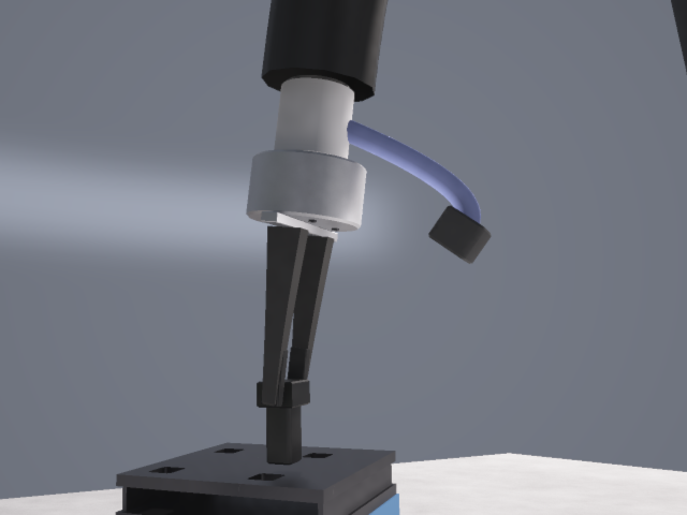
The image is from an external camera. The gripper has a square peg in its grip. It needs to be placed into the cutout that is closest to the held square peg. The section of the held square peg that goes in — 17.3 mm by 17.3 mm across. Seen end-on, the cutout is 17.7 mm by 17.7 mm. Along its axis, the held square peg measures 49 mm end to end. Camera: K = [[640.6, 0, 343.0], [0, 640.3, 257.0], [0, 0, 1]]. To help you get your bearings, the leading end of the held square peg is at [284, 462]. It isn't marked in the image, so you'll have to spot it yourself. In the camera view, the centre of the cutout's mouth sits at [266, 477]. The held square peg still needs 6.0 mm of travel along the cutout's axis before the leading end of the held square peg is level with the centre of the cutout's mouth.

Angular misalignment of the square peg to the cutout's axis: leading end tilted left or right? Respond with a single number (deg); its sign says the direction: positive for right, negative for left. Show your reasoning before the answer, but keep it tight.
Leading end at [284, 462]
30 mm back along its center line: [283, 411]
If it were straight, that would be at [283, 411]
The difference has a component of 0.0 px left
At about 1.64 px/mm, that's 0.0 / 1.64 = 0.0 mm
Its tail end leans asin(0.0 / 30) = 0° that way
Answer: 0
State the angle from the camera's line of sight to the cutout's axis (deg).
78 degrees
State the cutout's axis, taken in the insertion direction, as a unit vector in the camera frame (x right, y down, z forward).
[0.02, 0.99, -0.13]
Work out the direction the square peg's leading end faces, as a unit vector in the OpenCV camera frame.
[0.02, 0.99, -0.13]
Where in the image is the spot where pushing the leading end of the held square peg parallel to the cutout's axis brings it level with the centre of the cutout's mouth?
[284, 472]
